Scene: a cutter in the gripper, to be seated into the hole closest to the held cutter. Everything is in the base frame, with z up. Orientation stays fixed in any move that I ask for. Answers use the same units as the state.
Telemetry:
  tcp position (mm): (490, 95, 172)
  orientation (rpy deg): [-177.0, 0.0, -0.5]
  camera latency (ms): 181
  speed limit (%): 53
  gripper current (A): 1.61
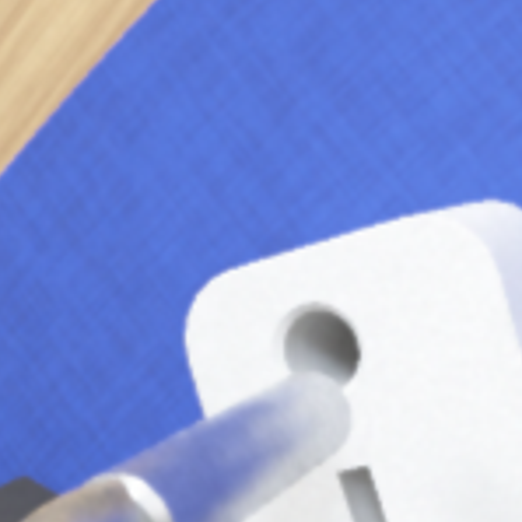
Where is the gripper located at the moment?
(490, 95, 172)
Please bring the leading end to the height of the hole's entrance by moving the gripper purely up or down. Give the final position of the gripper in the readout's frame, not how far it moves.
(490, 95, 152)
